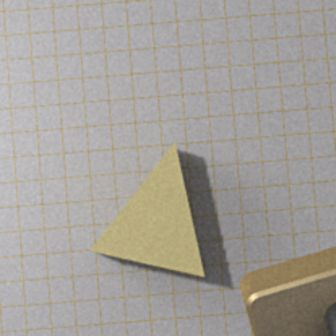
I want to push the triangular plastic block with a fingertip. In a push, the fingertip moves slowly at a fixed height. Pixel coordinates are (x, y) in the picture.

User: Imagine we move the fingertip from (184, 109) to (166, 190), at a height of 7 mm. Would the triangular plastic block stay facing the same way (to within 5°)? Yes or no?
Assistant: Yes
